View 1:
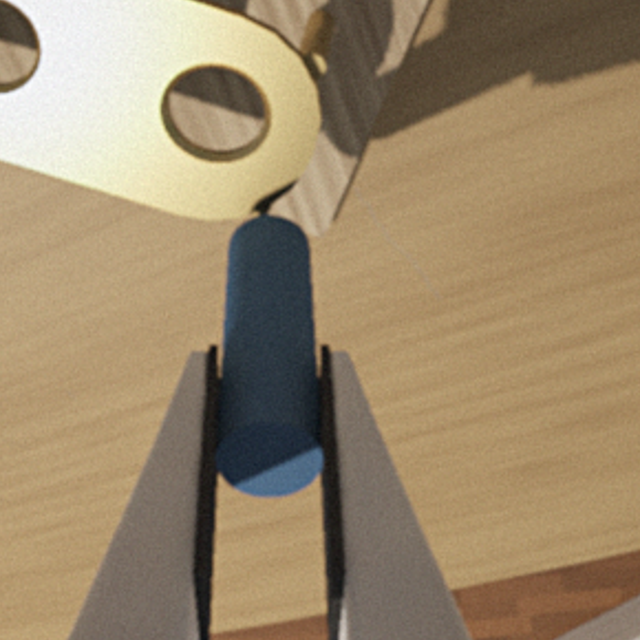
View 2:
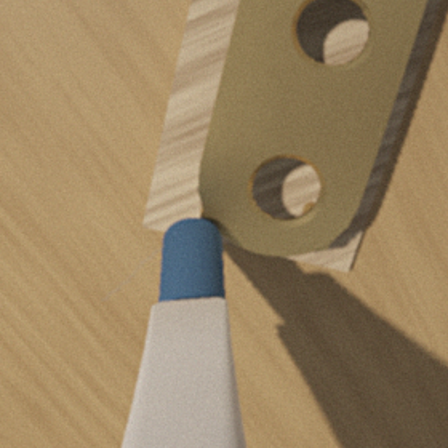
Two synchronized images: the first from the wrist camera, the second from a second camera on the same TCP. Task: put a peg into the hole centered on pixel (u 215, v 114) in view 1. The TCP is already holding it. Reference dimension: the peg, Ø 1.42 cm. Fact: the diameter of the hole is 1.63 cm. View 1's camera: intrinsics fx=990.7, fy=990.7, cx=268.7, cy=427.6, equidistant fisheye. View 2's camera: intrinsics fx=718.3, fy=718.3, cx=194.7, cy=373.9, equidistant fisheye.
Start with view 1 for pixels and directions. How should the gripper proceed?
Tilt the peg's back end 7° left and 3° to the far side, pivoting on its tip. Shift the peg 0.015 m left and 0.020 m to the near side. Then push it straight in.
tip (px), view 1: [269, 249]
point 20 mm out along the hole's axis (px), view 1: [191, 173]
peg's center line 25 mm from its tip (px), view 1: [269, 339]
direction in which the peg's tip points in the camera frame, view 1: [0.00, -0.68, 0.73]
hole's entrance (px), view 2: [286, 191]
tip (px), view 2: [192, 243]
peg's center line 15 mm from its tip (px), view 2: [192, 279]
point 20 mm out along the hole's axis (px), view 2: [294, 226]
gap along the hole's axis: 0.005 m
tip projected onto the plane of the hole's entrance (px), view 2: [193, 234]
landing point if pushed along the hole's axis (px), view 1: [272, 234]
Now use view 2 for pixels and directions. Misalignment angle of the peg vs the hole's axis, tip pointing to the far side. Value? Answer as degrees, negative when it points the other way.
-7
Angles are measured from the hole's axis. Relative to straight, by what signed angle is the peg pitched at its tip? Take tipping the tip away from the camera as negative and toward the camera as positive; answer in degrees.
+7°
